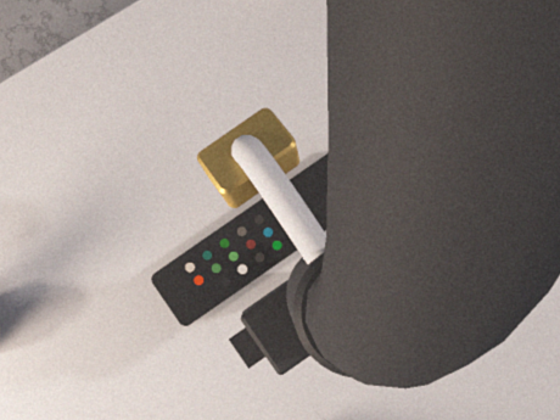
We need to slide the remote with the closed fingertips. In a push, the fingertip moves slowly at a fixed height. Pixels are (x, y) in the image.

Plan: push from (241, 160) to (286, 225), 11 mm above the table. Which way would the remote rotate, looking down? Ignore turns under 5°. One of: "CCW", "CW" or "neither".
CW
